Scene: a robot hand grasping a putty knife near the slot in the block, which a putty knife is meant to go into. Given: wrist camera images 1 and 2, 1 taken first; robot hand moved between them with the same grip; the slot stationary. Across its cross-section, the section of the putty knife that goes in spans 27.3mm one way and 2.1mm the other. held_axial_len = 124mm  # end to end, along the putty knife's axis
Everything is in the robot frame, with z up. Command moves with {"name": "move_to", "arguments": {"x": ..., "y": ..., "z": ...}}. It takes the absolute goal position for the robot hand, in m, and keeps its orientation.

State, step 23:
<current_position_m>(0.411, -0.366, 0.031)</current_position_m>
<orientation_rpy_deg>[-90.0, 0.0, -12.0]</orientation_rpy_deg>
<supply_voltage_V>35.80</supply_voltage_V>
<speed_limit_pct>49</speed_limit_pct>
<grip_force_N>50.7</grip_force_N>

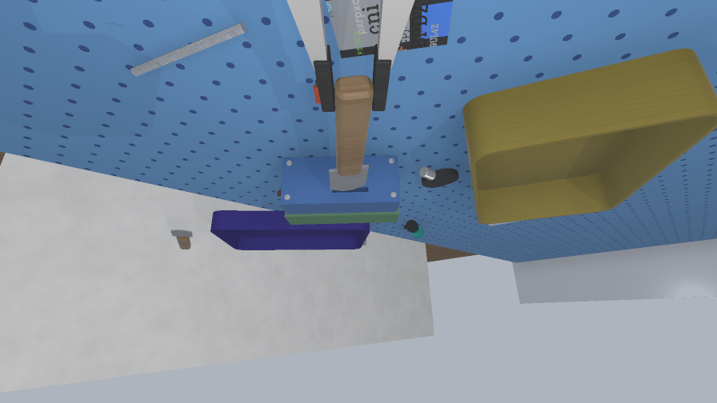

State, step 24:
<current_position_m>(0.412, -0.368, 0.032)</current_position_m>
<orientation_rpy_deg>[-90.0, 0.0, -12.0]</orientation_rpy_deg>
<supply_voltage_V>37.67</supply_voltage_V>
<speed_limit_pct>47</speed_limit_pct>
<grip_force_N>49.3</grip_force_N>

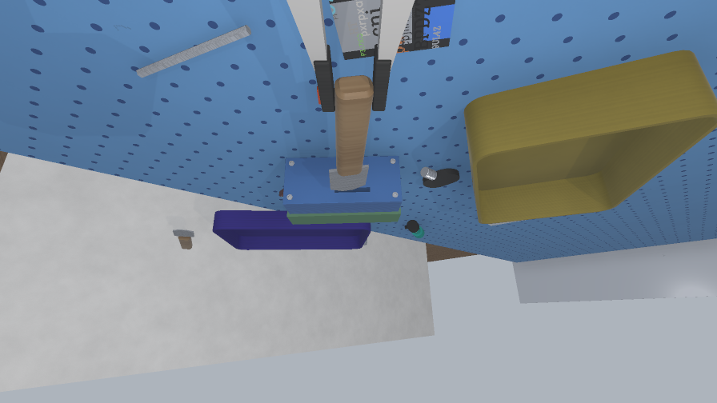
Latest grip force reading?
49.3 N
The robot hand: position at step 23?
(0.411, -0.366, 0.031)
